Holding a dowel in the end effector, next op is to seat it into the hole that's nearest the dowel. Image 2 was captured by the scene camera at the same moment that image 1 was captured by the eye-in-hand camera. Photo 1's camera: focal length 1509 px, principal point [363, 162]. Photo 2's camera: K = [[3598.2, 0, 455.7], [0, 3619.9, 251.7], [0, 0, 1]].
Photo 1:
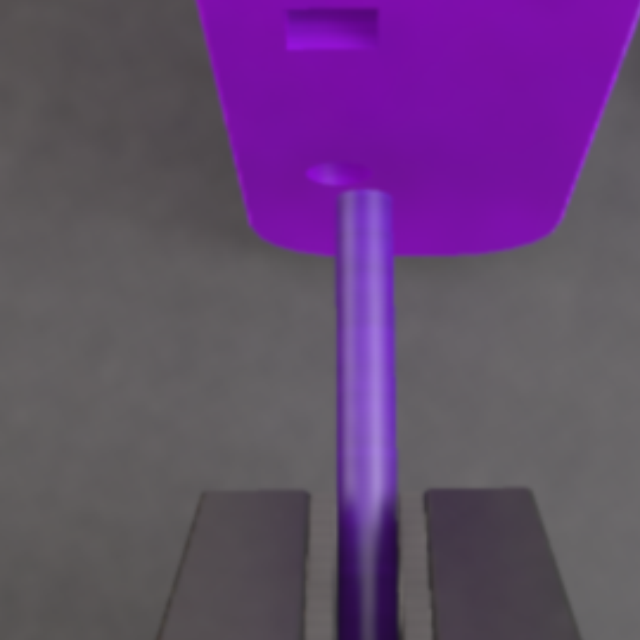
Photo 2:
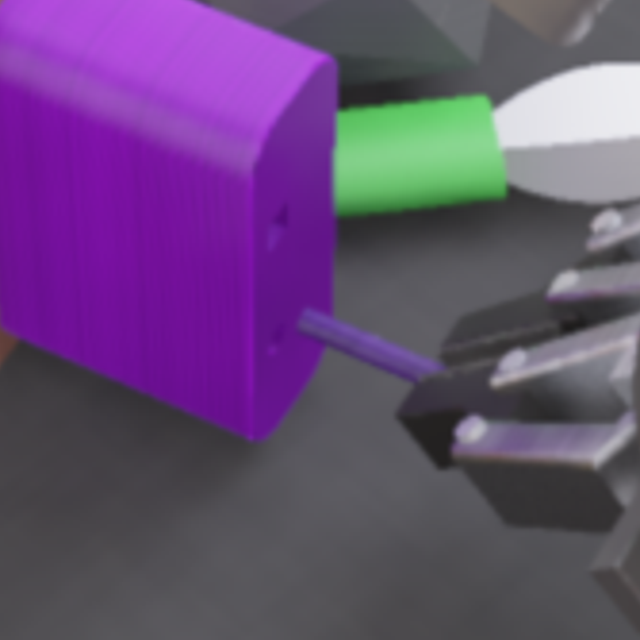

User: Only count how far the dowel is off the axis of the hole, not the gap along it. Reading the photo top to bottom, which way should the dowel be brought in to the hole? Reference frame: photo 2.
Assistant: Toward the bottom

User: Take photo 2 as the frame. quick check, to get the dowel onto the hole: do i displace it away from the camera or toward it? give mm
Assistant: away from the camera, 2.7 mm
